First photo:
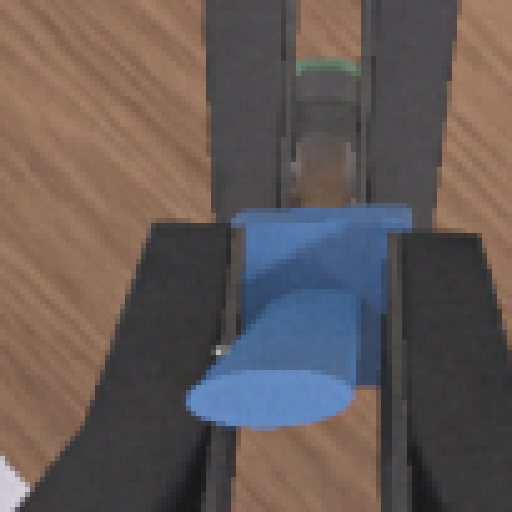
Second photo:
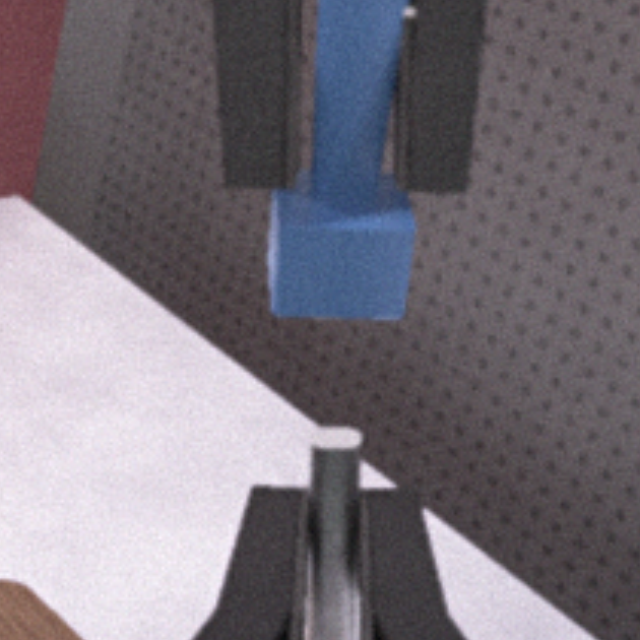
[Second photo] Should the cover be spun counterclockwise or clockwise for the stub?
Clockwise
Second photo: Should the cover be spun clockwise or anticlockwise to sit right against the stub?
clockwise
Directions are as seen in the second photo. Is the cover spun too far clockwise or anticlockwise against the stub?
anticlockwise
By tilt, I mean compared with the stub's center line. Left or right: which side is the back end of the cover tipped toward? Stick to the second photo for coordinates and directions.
Right
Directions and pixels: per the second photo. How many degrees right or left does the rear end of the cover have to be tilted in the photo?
4° left.
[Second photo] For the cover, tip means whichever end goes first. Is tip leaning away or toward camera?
away
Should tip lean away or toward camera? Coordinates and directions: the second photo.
toward
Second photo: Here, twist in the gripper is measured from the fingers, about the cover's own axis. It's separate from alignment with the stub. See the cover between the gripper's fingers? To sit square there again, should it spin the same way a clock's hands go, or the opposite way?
It should spin the same way as a clock's hands, by 5°.
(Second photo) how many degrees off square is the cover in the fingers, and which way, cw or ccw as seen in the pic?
5° ccw
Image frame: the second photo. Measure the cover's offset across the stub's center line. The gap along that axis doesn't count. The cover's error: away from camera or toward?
Toward the camera.
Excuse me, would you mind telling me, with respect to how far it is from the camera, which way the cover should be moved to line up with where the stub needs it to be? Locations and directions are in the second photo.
Farther from the camera
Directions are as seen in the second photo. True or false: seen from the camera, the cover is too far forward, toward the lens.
True
